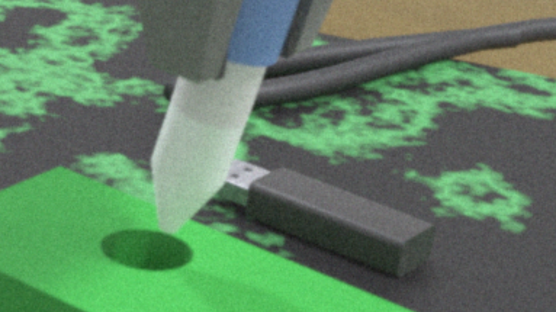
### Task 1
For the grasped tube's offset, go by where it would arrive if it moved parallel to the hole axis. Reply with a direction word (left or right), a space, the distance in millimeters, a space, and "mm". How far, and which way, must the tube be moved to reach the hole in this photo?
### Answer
left 2.5 mm

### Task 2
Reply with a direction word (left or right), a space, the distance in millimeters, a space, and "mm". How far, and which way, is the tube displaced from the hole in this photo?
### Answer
right 2.5 mm

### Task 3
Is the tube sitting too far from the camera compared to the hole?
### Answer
No

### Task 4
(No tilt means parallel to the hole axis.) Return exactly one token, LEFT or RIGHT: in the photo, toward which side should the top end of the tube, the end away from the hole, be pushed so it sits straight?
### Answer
LEFT

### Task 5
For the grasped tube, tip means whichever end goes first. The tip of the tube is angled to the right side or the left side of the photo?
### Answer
It is angled to the left side.
